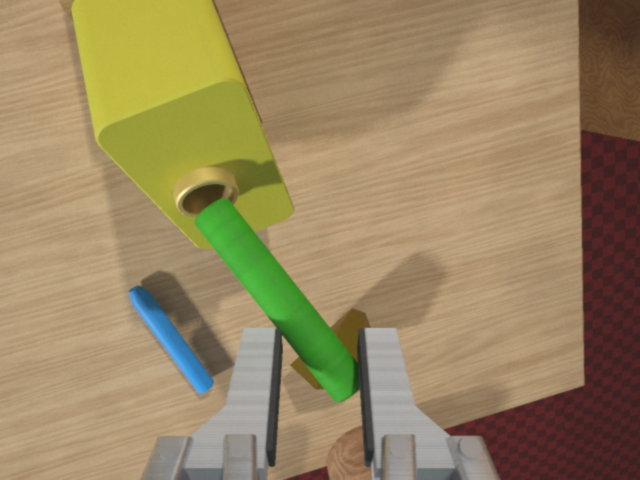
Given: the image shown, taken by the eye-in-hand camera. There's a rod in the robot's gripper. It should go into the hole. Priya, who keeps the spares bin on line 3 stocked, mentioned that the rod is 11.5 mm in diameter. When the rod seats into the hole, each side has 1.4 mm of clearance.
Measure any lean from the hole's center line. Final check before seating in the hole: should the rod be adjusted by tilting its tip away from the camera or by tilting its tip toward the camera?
It should be adjusted by tilting its tip 21° away from the camera.

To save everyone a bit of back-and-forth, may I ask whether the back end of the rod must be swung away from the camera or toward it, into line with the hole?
Toward

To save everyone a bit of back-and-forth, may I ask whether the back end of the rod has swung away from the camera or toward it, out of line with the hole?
Away

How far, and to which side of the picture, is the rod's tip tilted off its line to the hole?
21° to the left

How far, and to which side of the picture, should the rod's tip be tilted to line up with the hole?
21° to the right
